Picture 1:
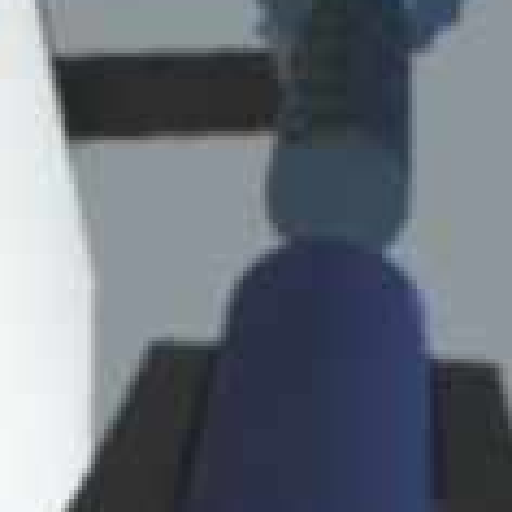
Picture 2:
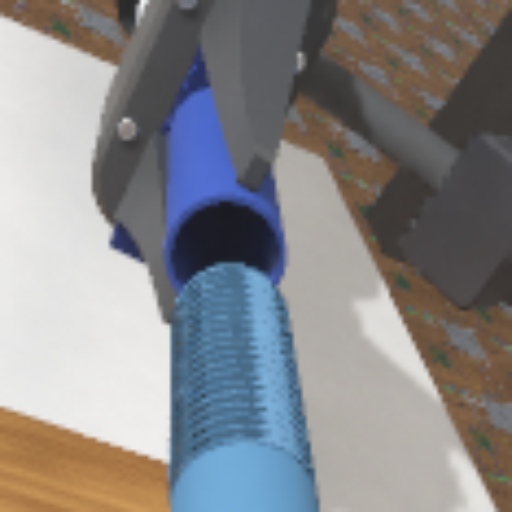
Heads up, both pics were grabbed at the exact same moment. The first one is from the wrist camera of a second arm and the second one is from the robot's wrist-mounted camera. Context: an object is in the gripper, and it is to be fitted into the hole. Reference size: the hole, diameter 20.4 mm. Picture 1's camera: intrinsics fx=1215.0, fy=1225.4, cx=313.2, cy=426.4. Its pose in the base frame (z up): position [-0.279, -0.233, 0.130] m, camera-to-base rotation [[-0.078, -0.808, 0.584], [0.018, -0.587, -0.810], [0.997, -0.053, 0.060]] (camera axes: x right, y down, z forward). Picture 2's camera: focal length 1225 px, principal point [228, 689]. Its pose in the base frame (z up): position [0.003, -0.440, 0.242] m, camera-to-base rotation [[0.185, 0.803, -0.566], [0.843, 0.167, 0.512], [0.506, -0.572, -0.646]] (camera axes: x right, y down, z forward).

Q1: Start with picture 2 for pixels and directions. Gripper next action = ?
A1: It's lined up and straight, so slide it straight in.
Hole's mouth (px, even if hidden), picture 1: [326, 327]
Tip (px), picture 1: [338, 205]
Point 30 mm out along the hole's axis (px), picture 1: [338, 198]
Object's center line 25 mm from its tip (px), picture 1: [346, 121]
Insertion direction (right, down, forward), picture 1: [-0.06, 0.62, -0.78]
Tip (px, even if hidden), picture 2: [230, 319]
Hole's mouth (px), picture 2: [225, 257]
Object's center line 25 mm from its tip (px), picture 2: [235, 386]
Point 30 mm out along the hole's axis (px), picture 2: [229, 324]
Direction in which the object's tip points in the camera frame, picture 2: [-0.03, -0.64, 0.77]
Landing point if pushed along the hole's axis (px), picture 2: [226, 257]
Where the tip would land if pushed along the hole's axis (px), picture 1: [326, 326]
